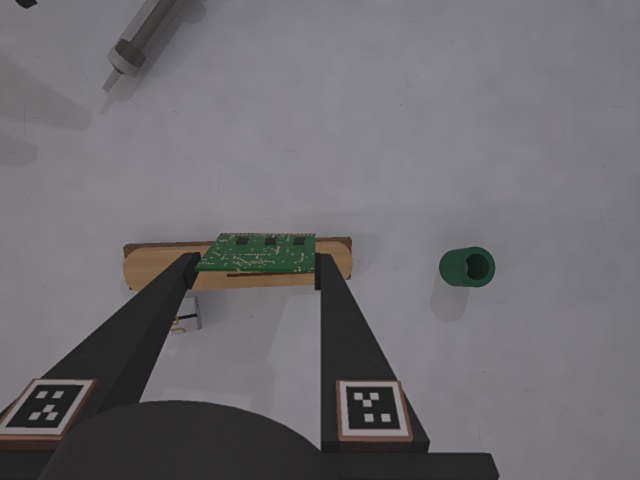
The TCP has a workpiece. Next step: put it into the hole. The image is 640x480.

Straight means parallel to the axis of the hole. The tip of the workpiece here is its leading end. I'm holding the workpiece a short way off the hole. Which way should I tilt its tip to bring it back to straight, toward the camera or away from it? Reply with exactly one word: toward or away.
away
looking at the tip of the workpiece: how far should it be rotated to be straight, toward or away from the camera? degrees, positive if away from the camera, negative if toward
+2°
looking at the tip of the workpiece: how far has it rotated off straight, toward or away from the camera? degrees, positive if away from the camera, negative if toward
-2°
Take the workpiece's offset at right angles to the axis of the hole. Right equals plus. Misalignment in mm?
-1.3 mm
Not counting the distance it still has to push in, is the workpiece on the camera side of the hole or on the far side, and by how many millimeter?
On the camera side, 25.1 mm.
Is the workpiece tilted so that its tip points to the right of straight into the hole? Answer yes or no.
yes
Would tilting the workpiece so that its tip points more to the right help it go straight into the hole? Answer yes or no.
no
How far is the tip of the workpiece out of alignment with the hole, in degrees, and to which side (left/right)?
7 degrees, right
